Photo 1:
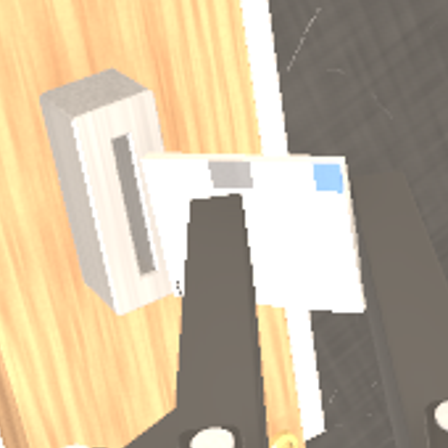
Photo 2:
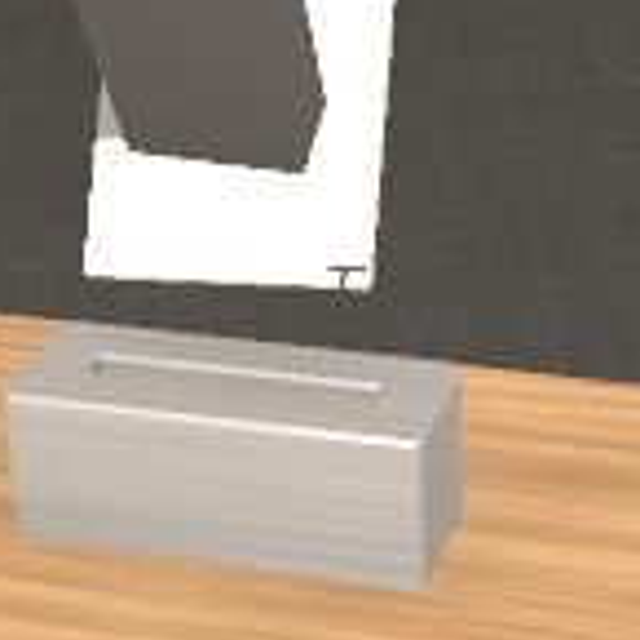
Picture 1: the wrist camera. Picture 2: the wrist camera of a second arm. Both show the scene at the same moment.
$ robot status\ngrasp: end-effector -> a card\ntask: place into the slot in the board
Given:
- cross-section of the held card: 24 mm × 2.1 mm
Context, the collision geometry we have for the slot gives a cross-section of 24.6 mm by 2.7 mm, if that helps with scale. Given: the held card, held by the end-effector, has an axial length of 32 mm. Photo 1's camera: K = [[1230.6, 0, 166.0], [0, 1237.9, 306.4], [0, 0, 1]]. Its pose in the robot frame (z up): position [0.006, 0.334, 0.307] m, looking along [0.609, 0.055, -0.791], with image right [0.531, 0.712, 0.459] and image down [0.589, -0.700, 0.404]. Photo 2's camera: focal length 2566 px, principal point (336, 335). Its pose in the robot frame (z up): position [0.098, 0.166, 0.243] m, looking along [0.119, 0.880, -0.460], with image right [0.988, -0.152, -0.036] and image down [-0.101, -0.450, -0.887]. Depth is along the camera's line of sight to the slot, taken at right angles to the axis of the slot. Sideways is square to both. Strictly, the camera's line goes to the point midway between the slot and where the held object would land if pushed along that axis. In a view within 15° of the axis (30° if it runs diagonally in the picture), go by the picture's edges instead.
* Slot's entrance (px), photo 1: (135, 207)
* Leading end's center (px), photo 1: (160, 226)
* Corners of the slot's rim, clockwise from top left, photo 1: (113, 140), (128, 134), (156, 270), (142, 276)
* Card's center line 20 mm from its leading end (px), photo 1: (277, 233)
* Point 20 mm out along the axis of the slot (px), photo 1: (195, 254)
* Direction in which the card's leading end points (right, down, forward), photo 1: [-0.86, -0.08, 0.51]
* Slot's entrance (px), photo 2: (232, 377)
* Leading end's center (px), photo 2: (225, 282)
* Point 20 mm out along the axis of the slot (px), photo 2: (218, 154)
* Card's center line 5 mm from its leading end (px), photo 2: (231, 221)
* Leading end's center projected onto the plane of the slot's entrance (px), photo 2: (231, 377)
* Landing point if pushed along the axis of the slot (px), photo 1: (136, 207)
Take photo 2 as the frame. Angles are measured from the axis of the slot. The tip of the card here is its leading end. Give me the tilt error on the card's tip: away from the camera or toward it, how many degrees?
Toward the camera, 33°
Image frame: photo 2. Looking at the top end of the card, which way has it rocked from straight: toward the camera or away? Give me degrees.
Away from the camera, 33°
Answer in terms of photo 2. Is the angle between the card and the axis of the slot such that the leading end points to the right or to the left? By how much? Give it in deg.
8° left
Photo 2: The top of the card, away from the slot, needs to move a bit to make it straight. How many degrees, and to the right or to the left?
8° to the left
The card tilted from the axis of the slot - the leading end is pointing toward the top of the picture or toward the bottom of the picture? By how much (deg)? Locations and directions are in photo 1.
29° down
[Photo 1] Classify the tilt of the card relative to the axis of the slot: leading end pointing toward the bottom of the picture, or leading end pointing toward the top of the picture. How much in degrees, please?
29° down
